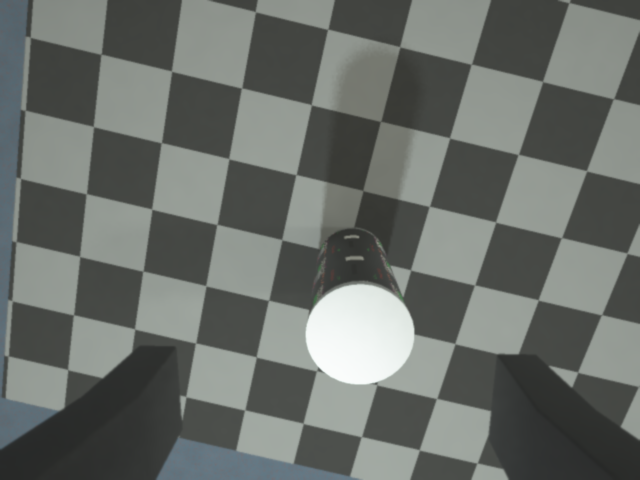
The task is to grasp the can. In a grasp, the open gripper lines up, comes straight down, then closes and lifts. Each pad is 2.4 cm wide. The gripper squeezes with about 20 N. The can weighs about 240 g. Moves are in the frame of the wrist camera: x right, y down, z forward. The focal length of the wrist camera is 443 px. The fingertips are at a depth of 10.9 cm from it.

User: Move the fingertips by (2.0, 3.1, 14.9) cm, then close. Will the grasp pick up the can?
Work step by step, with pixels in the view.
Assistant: Open fingertips: (293, 357) and (426, 360)
Their height above the table: 10.0 cm
Way in: clear.
The fingers overlap it by 3.4 cm from their tips.
They only catch its edge, so the first finger pushes it aside.
Answer: No

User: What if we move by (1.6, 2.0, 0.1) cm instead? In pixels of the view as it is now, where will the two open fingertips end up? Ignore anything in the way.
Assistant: (244, 468) and (556, 478)

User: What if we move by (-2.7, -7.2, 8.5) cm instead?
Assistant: (179, 160) and (354, 161)

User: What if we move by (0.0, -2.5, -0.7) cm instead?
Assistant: (170, 293) and (504, 299)

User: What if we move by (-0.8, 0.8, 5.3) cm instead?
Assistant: (203, 363) and (414, 368)

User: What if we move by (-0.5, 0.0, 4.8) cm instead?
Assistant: (208, 343) and (424, 348)
